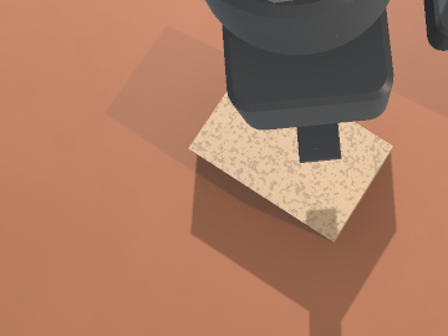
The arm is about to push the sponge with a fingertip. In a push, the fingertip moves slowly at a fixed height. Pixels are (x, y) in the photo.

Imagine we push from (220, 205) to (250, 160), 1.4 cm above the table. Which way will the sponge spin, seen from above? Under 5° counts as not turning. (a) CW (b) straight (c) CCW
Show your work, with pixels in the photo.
In the photo, it goes mostly up.
The center of mass is at (292, 150).
The push's line passes left of the center of mass.
Pushing up, left of the center of mass, turns it clockwise.
Answer: a
